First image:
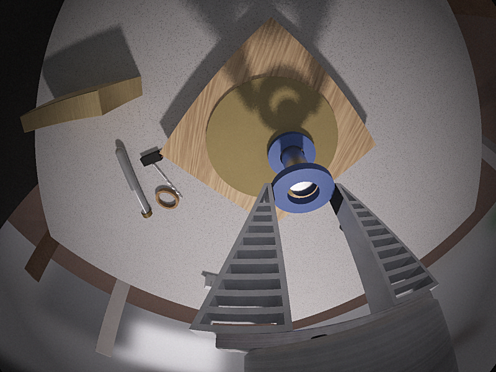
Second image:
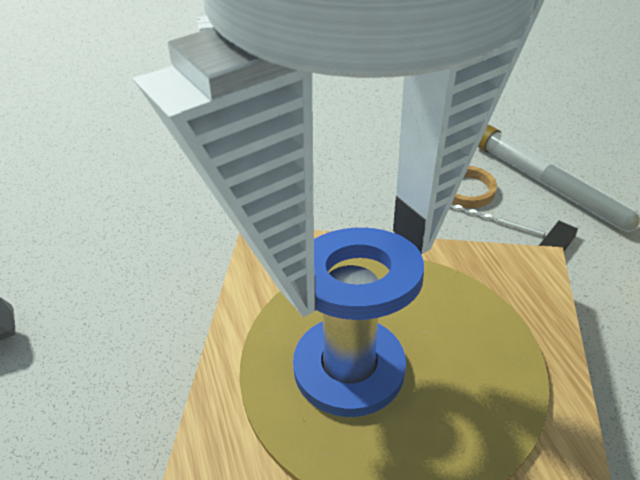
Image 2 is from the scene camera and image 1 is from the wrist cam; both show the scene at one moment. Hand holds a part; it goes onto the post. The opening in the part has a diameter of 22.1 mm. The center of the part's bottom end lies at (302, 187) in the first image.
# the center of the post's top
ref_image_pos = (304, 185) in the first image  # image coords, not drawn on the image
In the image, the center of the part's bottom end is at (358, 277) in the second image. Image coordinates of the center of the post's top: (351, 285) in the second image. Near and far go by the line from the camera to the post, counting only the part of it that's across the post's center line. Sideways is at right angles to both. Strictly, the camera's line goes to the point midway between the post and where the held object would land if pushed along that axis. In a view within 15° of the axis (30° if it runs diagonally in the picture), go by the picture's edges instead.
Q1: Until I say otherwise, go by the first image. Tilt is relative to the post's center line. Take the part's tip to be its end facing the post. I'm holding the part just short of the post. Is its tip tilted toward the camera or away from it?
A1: Toward the camera.
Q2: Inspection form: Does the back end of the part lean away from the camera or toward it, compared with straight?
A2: The back end leans 6° away from the camera.
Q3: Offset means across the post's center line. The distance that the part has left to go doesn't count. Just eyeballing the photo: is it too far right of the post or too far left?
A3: It's too far left.
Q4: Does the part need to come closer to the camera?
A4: No.
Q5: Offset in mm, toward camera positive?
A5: 1.9 mm
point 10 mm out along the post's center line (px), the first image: (307, 194)
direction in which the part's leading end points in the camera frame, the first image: [0.05, -0.71, 0.70]
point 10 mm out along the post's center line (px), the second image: (351, 265)
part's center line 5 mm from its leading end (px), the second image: (358, 265)
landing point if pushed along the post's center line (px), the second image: (358, 284)
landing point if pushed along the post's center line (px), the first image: (301, 184)
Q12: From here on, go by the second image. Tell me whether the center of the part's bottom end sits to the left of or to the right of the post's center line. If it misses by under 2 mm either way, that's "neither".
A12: right
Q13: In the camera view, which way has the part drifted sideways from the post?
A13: To the right
